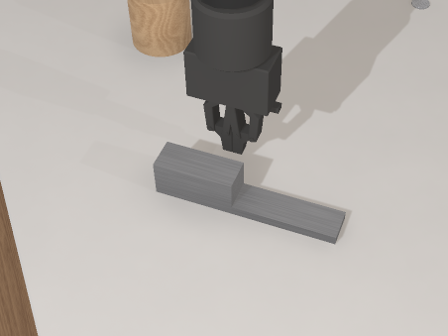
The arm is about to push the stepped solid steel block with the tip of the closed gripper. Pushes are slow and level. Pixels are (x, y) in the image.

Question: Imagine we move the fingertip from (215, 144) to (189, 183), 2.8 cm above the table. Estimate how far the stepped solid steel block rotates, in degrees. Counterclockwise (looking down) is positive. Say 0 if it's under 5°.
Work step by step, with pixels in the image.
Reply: In the image, it goes mostly down.
The center of mass is at (220, 185). Projected to the push's height, it's at (220, 176).
The push's line passes left of the center of mass.
Pushing down, left of the center of mass, turns it counterclockwise.
Answer: 22
